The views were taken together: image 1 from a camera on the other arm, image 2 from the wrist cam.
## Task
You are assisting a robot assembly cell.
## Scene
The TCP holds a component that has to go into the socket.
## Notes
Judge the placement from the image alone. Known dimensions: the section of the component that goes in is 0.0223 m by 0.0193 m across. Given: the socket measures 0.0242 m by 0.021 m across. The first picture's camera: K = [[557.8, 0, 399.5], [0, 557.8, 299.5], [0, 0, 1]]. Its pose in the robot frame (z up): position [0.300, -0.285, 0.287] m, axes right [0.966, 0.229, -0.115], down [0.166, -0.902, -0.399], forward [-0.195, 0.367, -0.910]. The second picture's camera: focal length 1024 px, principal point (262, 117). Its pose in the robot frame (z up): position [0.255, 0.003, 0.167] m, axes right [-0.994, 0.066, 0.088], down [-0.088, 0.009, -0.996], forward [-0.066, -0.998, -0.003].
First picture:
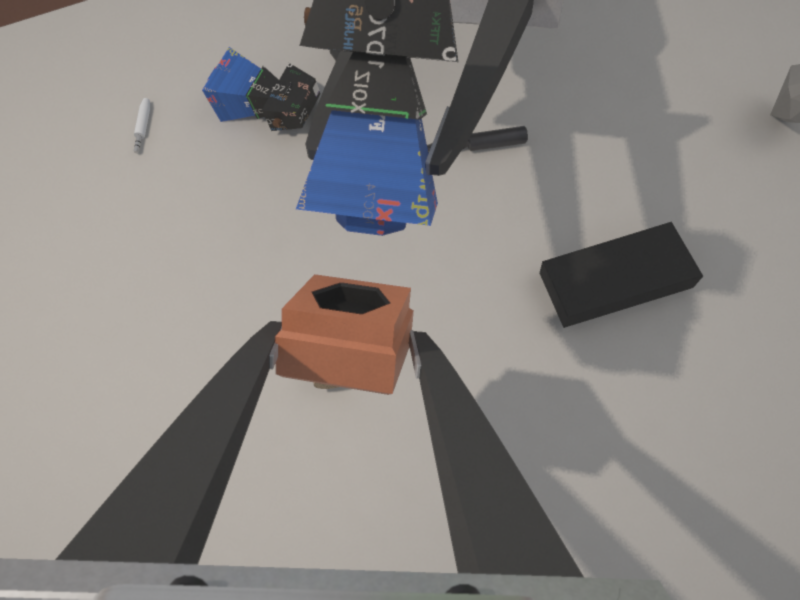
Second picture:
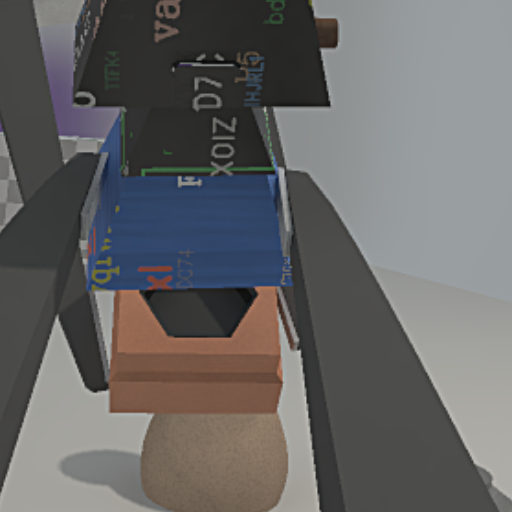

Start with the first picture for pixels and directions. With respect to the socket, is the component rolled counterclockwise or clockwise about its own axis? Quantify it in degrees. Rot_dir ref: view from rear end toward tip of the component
Counterclockwise, 3°

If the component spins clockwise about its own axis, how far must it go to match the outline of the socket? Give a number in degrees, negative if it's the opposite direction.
3

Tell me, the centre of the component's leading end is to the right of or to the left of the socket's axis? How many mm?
Right, 5.0 mm

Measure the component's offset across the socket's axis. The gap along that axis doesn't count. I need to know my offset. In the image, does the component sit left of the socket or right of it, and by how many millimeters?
Right of it, 5.0 mm

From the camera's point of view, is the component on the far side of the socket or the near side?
The far side

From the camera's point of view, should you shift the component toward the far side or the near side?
The near side

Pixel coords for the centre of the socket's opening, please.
(350, 297)

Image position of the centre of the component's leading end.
(370, 225)

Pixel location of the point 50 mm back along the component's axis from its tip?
(382, 50)

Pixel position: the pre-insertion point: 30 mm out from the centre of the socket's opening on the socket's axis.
(355, 205)

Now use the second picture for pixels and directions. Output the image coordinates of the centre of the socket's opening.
(199, 292)

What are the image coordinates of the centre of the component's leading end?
(186, 244)

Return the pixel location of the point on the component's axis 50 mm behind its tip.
(200, 61)

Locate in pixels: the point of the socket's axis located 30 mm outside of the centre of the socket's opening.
(208, 205)

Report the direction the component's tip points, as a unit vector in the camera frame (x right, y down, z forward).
[-0.10, 0.70, 0.71]

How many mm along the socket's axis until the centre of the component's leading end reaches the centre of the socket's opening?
23.0 mm

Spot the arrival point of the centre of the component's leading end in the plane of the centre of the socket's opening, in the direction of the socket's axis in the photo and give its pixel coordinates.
(180, 310)

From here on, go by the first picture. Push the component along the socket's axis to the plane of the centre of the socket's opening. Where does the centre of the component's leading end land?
(366, 293)

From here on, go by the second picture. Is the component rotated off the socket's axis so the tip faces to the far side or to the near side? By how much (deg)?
Far side, 1°
